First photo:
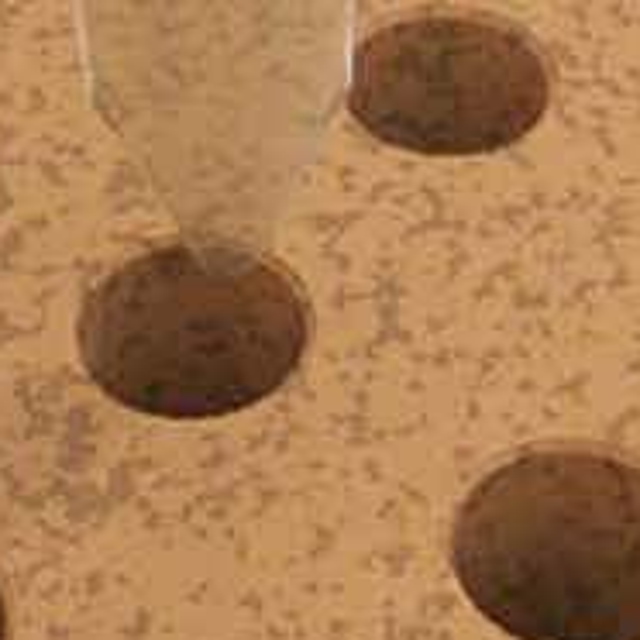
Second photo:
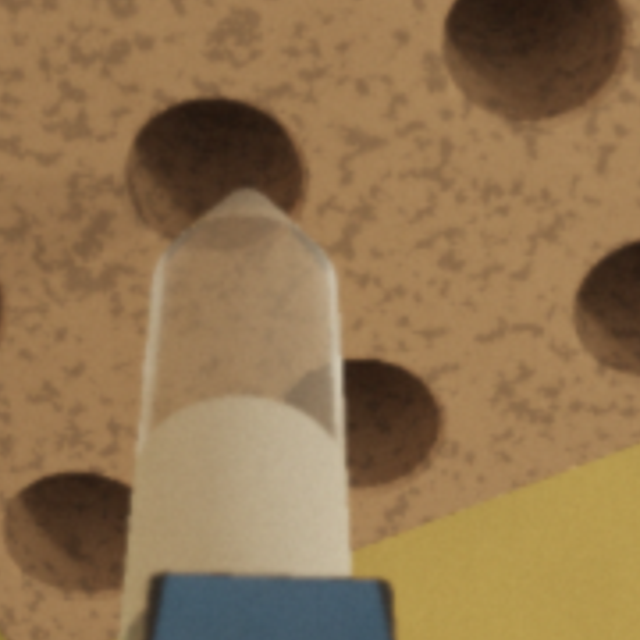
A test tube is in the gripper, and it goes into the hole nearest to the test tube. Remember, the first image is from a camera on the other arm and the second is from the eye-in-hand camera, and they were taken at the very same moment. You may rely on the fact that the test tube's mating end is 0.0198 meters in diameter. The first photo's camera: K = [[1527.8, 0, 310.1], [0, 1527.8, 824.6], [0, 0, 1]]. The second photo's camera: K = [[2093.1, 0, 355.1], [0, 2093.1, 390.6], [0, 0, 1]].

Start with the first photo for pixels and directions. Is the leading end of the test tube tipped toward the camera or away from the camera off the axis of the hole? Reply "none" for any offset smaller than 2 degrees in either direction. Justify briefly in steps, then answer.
Leading end at x=228, y=256
20 mm back along its center line: x=217, y=43
If it were straight, that would be at x=217, y=43
The difference has a component of 0.0 px away from the camera
At about 9.08 px/mm, that's 0.0 / 9.08 = 0.0 mm
Its tail end leans asin(0.0 / 20) = 0° that way
So: none
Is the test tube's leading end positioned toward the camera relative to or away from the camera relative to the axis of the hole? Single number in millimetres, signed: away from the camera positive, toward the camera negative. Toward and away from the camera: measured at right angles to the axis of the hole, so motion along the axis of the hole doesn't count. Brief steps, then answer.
The first photo: leading end at x=228, y=256, hole at x=190, y=323
The second photo: leading end at x=246, y=208, hole at x=213, y=180
Let g be the gap along the axis, d the offset away from the first photo's camera, and s the offset to the right in the first photo
s ≈ 3.7 mm
In the first photo it looks 5.2 mm out along the axis: 0.71 g + 0.71 d - 0.01 s = 5.2
In the second photo it looks 2.9 mm out along the axis: 0.5 g - 0.82 d + 0.29 s = 2.9
Solving: g = 6.0 mm, d = 1.4 mm
So: 1.4
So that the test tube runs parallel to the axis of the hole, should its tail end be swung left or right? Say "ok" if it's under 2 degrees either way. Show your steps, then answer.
Leading end at x=228, y=256
20 mm back along its center line: x=217, y=43
If it were straight, that would be at x=217, y=43
The difference has a component of 0.0 px left
At about 13.62 px/mm, that's 0.0 / 13.62 = 0.0 mm
Its tail end leans asin(0.0 / 20) = 0° that way
So: ok
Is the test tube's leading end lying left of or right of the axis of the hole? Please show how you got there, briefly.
Leading end at x=228, y=256, hole at x=190, y=323
Gap along the axis ≈ 6.0 mm
Pushed straight in, it lands at x=231, y=309
Its miss has a component of 41.5 px right
Scale that way ≈ 11.32 px/mm
Offset = 41.5 / 11.32 = 3.7 mm
So: right
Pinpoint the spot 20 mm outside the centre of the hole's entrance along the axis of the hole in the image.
x=174, y=129
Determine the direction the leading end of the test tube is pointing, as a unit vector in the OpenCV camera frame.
[-0.01, 0.45, 0.89]
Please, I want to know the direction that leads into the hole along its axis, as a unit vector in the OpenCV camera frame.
[-0.01, 0.45, 0.89]
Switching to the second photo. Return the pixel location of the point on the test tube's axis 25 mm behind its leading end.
x=243, y=332
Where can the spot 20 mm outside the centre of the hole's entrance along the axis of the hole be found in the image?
x=208, y=273
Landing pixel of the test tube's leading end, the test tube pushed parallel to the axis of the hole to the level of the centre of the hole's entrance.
x=247, y=181
